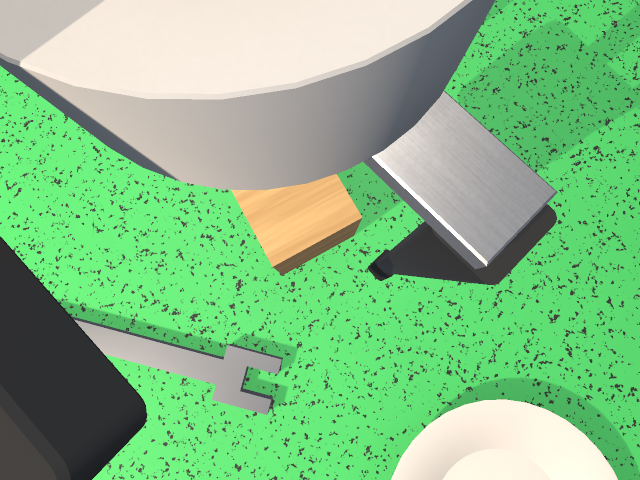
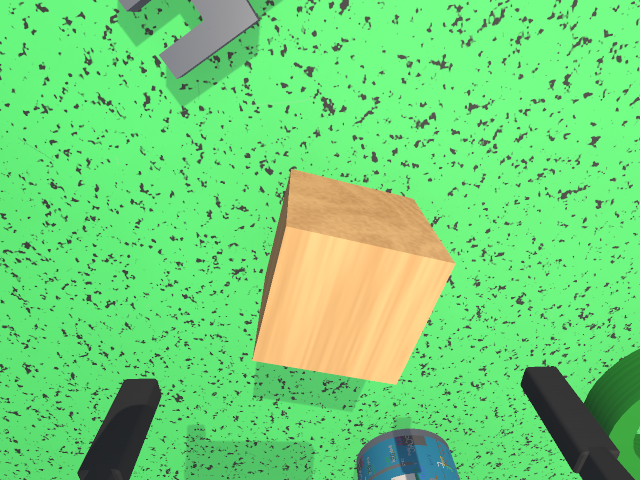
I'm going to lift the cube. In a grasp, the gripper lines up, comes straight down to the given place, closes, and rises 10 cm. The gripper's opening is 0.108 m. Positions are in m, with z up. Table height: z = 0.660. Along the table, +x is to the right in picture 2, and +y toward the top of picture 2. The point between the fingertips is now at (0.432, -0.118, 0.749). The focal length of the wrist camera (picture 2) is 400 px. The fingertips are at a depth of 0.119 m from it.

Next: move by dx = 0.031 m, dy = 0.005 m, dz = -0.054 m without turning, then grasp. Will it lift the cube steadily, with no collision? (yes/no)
no

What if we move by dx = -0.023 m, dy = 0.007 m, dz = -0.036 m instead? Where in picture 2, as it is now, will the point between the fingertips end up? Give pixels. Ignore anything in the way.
(274, 292)

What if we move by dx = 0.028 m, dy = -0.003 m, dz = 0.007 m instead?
(440, 403)

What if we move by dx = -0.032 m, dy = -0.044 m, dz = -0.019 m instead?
(254, 427)

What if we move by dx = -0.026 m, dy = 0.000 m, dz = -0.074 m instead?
(271, 257)

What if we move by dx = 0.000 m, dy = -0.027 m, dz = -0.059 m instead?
(330, 323)

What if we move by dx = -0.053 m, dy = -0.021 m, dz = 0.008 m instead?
(169, 456)

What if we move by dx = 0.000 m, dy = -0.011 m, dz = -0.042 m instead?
(333, 320)
